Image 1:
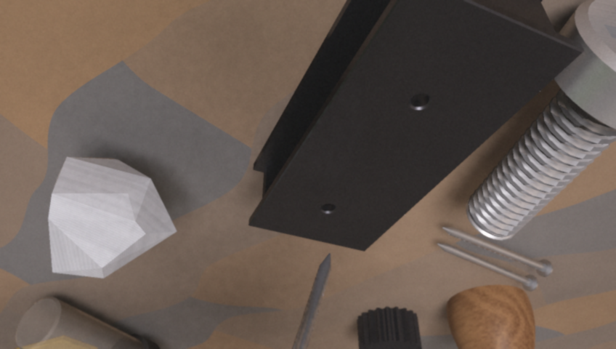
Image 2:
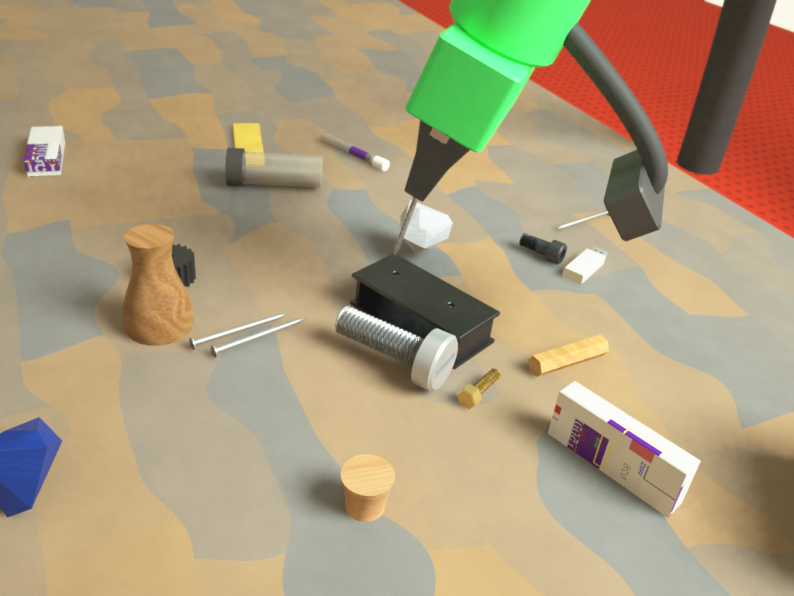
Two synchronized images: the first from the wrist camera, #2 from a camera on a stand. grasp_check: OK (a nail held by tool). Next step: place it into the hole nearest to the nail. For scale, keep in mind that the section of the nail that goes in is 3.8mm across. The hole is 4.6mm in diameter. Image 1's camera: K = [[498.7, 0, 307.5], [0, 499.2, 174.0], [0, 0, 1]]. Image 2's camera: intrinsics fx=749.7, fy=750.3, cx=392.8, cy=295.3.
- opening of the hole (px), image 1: (328, 208)
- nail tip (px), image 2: (394, 255)
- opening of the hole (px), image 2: (396, 273)
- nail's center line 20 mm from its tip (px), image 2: (403, 229)
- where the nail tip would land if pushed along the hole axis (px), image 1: (328, 213)
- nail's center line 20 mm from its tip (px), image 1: (312, 308)

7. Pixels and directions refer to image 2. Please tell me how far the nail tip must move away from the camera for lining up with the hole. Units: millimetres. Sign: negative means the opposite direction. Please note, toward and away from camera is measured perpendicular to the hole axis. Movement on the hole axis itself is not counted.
-1
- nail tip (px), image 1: (329, 253)
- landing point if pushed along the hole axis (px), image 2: (392, 272)
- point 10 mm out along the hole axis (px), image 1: (329, 236)

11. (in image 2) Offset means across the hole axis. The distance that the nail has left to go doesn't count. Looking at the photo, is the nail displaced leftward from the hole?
Yes

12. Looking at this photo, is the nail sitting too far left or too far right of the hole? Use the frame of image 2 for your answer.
It's sitting too far left.

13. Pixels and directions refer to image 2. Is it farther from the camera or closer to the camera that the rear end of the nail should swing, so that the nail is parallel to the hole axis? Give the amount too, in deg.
13° closer

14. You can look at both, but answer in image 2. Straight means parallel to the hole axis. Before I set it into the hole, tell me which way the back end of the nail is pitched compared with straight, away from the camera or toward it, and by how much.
Away from the camera by 13°

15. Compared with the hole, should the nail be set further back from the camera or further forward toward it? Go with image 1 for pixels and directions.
Further forward

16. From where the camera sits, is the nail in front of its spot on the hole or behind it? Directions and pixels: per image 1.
behind
